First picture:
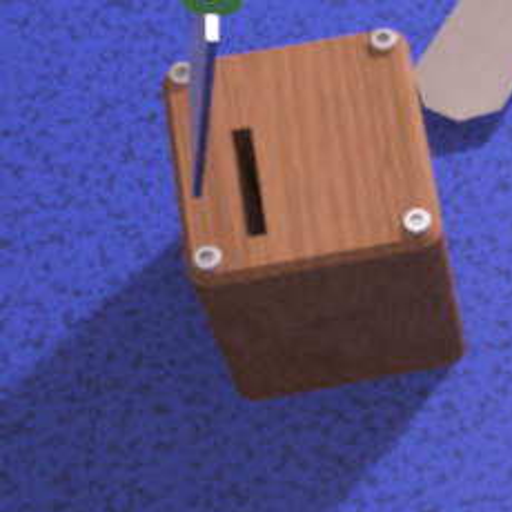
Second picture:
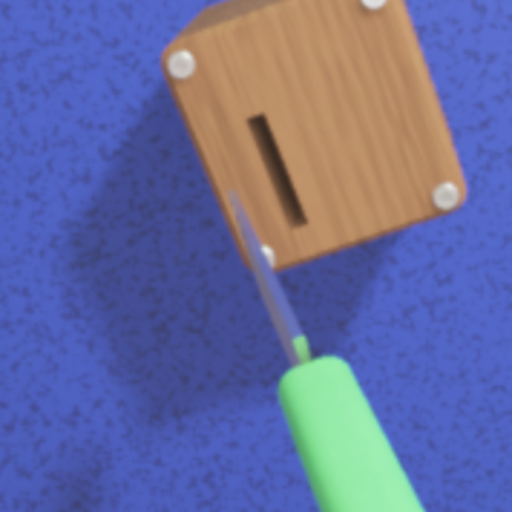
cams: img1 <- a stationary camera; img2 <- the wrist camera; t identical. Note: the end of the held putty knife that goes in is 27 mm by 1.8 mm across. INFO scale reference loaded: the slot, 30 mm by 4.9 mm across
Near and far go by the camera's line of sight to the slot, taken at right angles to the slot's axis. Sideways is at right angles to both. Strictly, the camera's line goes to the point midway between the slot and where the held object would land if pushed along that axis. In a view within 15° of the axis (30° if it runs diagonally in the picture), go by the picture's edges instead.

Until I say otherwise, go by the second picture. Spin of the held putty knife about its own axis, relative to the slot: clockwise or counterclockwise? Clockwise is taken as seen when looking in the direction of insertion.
clockwise

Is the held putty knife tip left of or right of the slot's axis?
left

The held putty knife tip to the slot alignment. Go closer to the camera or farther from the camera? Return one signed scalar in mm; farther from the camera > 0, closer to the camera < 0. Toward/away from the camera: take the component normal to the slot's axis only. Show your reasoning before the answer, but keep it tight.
The second picture: tip at [242, 229], slot at [277, 172]
The first picture: tip at [193, 158], slot at [248, 181]
Let g be the gap along the axis, d the offset away from the second picture's camera, and s the offset to the right in the second picture
s ≈ -4.3 mm
In the second picture it looks 14.7 mm out along the axis: 0.29 g + 0.96 d + 0.03 s = 14.7
In the first picture it looks 8.3 mm out along the axis: 0.58 g - 0.57 d - 0.58 s = 8.3
Solving: g = 19.4 mm, d = 9.6 mm
So: -9.6

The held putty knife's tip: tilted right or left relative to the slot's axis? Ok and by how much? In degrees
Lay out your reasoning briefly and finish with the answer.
Tip at [242, 229]
50 mm back along its center line: [288, 333]
If it were straight, that would be at [213, 319]
The difference has a component of 76.1 px right
At about 5.37 px/mm, that's 76.1 / 5.37 = 14.2 mm
Its back end leans asin(14.2 / 50) = 16° that way, so its tip points left
So: 16° left
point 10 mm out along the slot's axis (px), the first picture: [240, 156]
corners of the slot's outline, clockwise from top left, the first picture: [230, 130], [251, 126], [267, 234], [246, 237]
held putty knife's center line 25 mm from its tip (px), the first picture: [198, 103]
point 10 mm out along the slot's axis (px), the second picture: [274, 184]
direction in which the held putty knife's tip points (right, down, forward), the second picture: [-0.27, -0.37, 0.89]
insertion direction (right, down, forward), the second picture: [0.00, -0.31, 0.95]
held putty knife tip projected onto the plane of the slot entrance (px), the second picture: [250, 203]
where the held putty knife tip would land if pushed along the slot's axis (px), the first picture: [211, 206]
